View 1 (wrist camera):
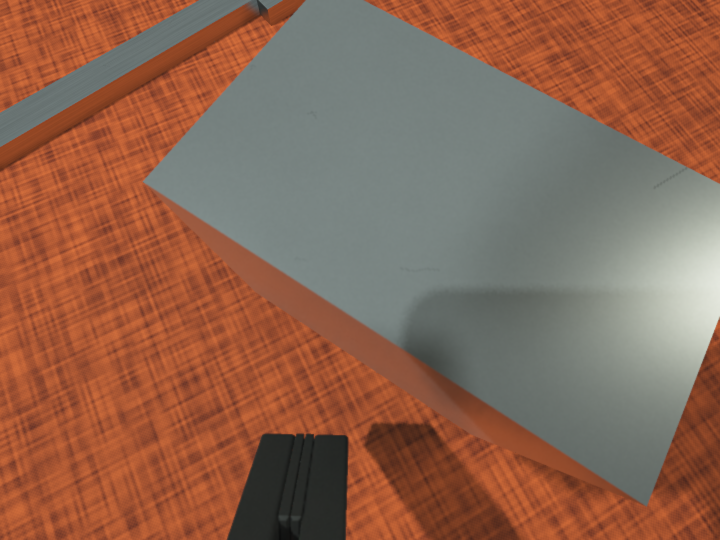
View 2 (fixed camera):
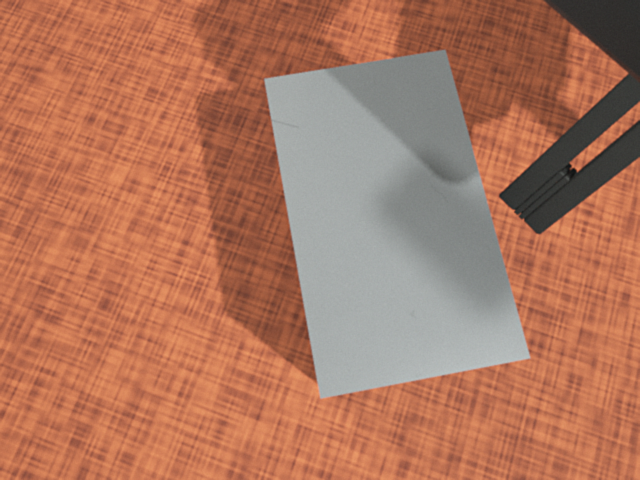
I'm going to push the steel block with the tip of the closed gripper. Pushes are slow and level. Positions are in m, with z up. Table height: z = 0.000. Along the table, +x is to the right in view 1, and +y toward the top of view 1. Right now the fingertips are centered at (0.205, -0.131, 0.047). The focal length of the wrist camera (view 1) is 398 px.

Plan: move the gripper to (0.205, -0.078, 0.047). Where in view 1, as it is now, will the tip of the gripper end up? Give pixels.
(314, 235)

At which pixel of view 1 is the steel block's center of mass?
(416, 264)

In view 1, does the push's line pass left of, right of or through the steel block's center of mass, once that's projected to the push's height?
Left of it

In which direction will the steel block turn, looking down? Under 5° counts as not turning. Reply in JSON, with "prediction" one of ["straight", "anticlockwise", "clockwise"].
{"prediction": "clockwise"}
